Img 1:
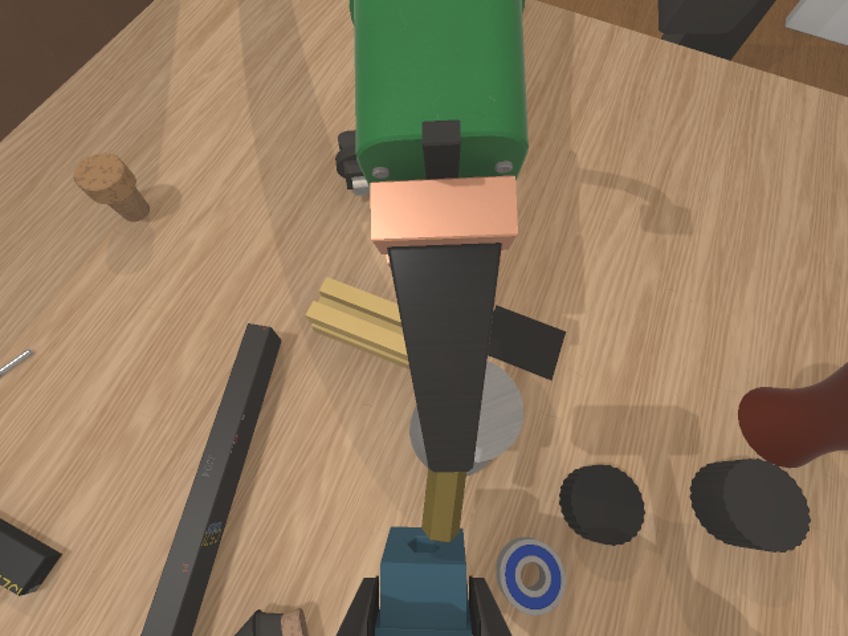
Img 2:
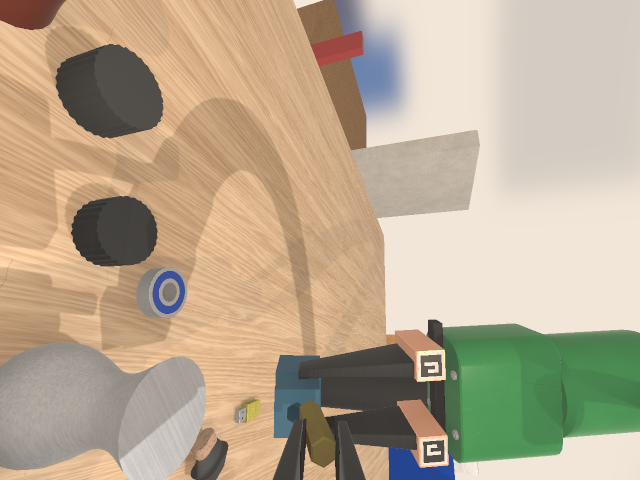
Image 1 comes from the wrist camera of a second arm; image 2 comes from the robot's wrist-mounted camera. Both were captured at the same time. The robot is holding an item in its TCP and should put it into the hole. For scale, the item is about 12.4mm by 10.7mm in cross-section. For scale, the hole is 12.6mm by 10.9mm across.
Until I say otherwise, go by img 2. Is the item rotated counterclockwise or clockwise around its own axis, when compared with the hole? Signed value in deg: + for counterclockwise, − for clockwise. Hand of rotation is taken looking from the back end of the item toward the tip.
0
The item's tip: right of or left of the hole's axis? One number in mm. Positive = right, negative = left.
+7
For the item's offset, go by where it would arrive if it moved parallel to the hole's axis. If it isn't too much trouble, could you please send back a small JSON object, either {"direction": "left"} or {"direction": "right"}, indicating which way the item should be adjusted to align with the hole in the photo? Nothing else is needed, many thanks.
{"direction": "left"}
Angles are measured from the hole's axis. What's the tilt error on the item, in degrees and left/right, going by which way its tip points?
9° left
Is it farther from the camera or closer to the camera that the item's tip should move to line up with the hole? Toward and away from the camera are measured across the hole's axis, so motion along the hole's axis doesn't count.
farther
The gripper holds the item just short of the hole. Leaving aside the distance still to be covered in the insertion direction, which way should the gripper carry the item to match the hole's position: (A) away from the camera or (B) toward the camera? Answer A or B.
A
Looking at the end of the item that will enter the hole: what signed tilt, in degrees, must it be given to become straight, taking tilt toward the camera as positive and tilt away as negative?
7°
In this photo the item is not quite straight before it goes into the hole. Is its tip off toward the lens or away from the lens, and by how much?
Away from the lens, 7°
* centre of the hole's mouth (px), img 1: [425, 544]
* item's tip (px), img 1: [440, 532]
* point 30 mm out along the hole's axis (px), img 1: [425, 455]
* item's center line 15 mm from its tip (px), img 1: [445, 489]
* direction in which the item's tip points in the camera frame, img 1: [-0.10, 0.99, 0.12]
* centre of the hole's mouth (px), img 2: [296, 413]
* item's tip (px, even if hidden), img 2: [309, 411]
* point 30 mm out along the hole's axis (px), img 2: [294, 449]
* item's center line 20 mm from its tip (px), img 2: [315, 429]
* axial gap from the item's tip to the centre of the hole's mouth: 7 mm
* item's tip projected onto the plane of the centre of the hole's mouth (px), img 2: [309, 404]
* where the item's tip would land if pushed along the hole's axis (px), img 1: [439, 554]
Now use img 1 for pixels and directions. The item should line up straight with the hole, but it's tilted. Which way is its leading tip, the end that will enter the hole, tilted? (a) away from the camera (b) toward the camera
a
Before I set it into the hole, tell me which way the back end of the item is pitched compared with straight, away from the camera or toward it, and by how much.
Toward the camera by 9°
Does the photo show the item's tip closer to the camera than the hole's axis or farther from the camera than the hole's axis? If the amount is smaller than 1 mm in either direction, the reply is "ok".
closer
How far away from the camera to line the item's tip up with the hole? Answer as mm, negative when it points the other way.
+7
